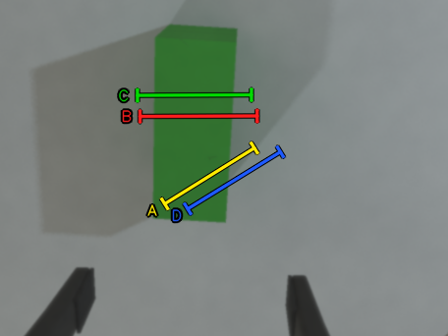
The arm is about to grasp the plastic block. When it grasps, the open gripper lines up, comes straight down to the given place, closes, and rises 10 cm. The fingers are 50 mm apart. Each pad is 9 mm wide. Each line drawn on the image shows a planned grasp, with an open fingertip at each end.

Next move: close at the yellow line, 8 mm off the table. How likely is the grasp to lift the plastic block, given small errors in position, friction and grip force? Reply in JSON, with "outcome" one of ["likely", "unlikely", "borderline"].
{"outcome": "unlikely"}
